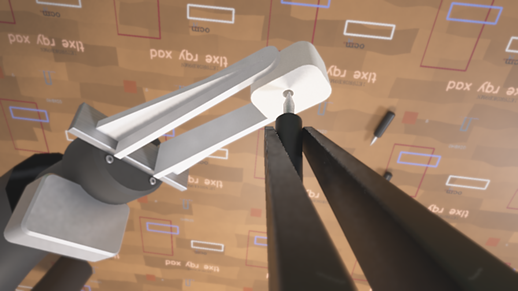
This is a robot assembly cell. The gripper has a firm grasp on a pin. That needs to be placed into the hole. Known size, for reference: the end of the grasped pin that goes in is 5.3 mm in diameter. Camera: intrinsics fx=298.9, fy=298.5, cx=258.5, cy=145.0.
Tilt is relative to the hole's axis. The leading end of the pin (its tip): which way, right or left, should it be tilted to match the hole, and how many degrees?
Left, 7°

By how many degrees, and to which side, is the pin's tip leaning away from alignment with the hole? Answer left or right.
7 degrees, right

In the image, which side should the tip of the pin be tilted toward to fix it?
Left

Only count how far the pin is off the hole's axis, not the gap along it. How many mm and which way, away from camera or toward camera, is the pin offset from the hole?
2.5 mm toward the camera.
